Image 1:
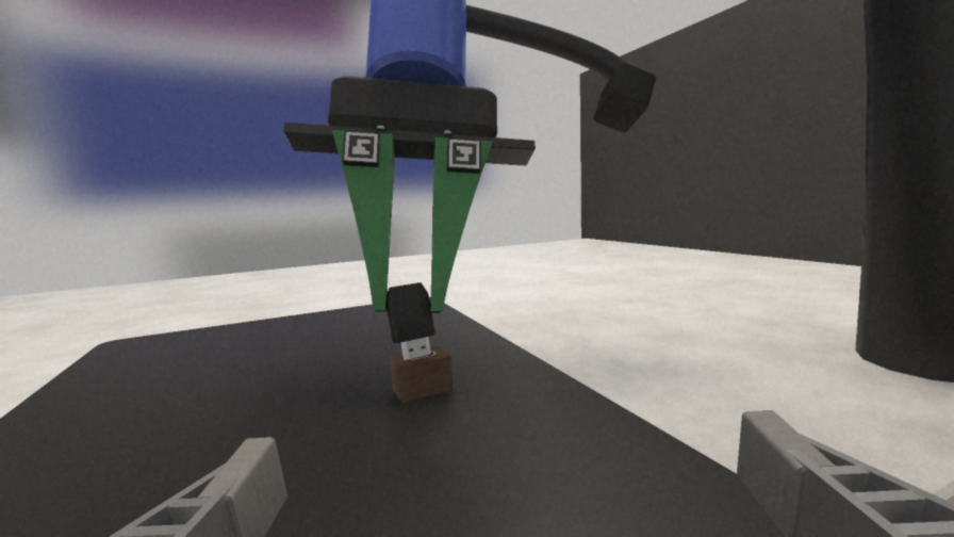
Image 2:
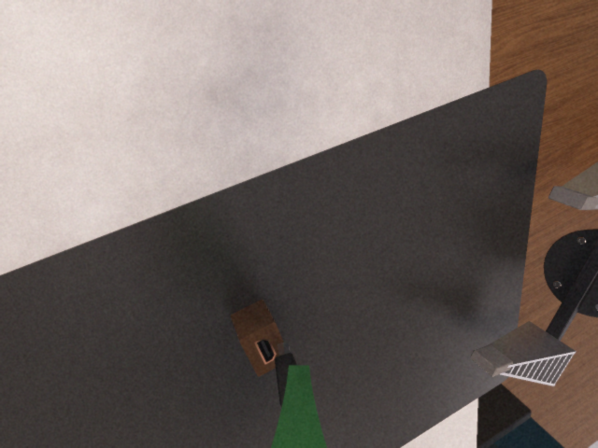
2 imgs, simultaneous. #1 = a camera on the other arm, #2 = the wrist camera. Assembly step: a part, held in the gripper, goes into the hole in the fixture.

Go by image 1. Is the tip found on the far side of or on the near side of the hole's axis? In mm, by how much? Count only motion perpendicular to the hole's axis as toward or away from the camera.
9 mm to the near side

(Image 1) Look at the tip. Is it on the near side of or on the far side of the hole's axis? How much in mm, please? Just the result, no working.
9 mm to the near side

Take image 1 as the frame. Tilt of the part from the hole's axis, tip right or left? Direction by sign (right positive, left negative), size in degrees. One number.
6

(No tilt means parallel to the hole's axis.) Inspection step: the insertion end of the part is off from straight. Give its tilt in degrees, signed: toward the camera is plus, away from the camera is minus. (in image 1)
13°

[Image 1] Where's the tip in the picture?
(417, 357)

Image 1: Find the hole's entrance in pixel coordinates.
(420, 355)

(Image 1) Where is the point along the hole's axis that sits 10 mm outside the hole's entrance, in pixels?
(418, 337)

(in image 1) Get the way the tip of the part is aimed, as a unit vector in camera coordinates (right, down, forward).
[0.18, 0.98, -0.05]

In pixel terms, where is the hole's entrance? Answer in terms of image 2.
(266, 350)

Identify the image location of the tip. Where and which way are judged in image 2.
(286, 351)

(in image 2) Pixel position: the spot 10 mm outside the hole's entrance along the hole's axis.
(273, 365)

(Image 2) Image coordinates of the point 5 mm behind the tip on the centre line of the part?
(287, 360)

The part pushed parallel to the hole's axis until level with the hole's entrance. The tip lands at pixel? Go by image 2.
(284, 347)

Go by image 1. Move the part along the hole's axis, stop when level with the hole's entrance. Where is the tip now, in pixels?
(417, 362)

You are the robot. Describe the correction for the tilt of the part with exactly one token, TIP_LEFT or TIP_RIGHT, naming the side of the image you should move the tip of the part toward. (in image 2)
TIP_LEFT

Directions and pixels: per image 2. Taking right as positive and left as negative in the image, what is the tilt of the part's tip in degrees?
14°
